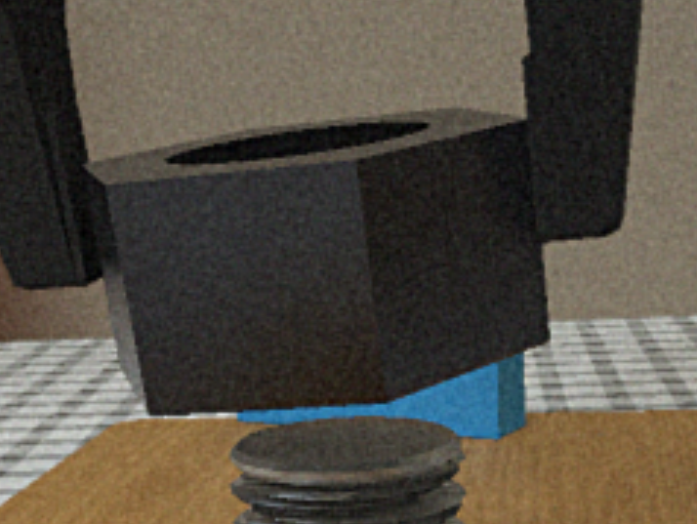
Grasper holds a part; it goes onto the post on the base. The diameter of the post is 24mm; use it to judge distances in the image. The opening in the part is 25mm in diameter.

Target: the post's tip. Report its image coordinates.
(345, 439)
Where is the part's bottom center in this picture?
(327, 357)
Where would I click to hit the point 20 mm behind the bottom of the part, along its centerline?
(297, 146)
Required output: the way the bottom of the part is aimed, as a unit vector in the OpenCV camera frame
[0.12, 0.91, 0.39]
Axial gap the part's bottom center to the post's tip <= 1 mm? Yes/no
No
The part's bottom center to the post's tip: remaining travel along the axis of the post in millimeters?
8.1 mm
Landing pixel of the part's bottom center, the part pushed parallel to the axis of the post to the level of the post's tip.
(332, 438)
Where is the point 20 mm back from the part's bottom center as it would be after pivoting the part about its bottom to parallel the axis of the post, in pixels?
(314, 144)
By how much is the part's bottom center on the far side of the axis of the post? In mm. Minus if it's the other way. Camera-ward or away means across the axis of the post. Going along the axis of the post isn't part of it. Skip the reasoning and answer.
0.7
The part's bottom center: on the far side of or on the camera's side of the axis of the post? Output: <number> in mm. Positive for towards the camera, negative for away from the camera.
-0.7
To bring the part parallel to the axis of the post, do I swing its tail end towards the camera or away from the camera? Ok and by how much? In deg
Away, 3°
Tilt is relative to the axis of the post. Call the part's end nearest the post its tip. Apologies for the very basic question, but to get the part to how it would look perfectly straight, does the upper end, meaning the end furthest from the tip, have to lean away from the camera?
Yes
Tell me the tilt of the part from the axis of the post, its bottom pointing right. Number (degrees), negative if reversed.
5
